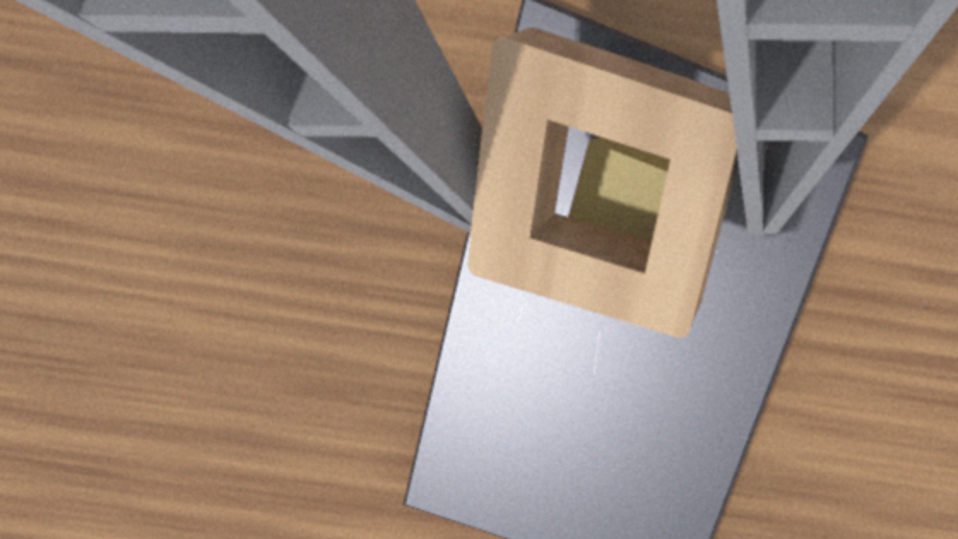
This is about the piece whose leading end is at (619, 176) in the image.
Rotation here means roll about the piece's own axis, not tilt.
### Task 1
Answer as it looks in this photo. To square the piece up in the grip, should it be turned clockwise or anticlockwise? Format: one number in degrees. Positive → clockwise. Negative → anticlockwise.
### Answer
-16
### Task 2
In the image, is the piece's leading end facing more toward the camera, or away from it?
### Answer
away
